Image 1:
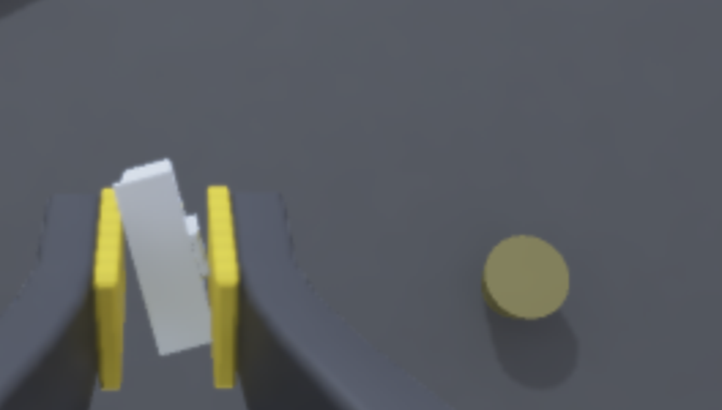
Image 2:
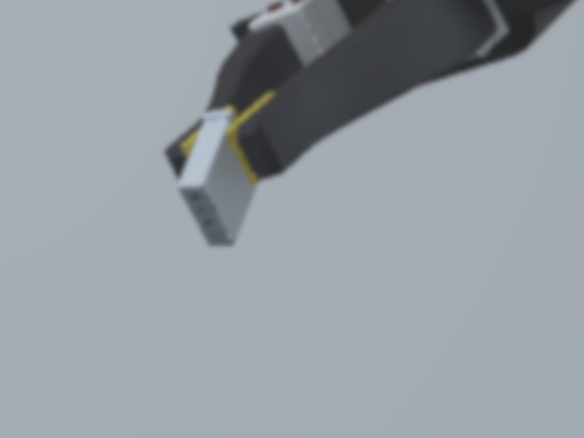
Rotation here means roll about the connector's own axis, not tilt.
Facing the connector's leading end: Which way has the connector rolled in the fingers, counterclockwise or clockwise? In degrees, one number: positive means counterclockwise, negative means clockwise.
-14.7
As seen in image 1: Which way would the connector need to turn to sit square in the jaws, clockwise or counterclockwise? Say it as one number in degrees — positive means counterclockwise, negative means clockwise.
-14.7
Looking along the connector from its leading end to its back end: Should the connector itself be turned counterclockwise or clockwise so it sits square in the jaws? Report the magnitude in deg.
Counterclockwise, 14.7°
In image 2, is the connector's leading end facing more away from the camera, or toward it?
Toward
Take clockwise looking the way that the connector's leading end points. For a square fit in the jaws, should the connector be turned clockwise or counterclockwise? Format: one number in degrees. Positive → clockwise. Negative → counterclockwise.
14.7
